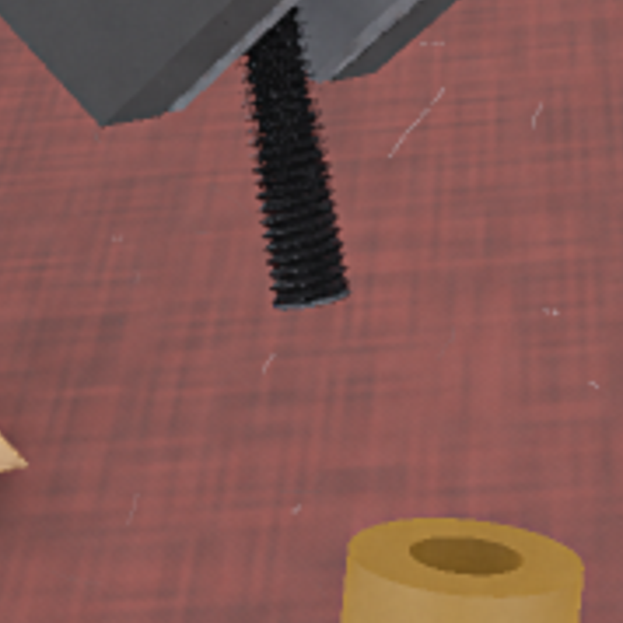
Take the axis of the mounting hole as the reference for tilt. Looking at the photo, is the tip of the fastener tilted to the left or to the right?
To the right.
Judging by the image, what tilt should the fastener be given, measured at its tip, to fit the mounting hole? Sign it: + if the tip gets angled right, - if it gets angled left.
-15°
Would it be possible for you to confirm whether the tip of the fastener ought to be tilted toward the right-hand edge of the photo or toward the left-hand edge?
It ought to be tilted toward the left-hand edge.
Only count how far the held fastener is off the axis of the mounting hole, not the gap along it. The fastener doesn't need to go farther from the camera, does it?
No, it doesn't.
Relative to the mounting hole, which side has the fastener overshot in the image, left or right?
Left
